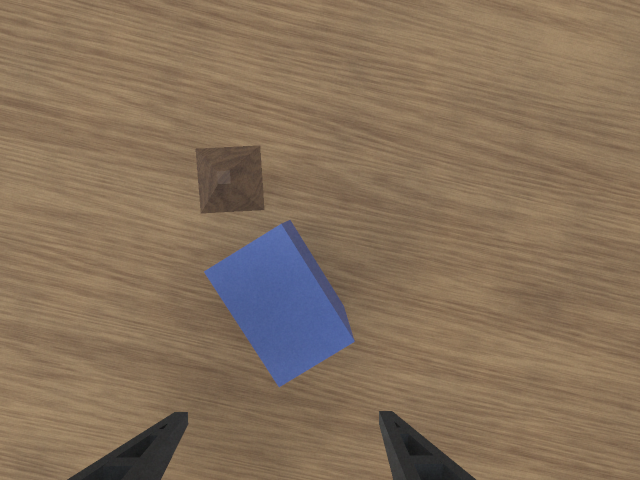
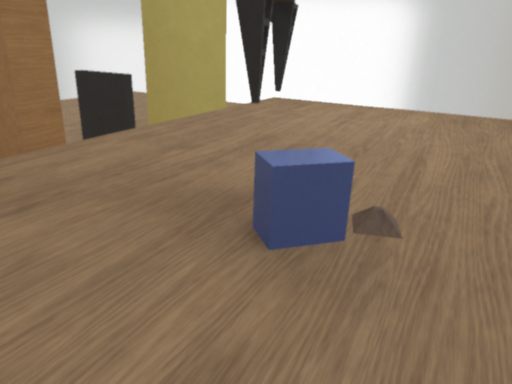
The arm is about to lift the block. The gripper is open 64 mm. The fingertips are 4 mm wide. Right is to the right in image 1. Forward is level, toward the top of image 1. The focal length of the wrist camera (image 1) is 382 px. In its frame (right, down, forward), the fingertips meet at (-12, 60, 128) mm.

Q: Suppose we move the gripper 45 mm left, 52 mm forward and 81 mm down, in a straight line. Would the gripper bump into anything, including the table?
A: Yes

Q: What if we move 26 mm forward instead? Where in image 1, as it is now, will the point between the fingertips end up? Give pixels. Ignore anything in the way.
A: (283, 340)

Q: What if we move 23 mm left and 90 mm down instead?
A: (256, 331)
